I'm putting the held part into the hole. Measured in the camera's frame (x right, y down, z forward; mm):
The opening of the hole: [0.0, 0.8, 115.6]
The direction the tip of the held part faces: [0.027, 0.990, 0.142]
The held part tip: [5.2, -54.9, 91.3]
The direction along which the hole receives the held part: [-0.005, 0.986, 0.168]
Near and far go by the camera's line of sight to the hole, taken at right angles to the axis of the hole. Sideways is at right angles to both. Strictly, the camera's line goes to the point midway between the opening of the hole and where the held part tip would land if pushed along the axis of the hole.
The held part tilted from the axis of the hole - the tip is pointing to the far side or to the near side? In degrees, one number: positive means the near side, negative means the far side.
+1.4
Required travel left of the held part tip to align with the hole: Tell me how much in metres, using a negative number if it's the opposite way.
+0.0053
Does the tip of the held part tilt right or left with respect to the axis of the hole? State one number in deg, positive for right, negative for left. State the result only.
+1.9
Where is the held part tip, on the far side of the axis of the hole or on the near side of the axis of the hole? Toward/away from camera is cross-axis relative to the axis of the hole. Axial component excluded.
Near side
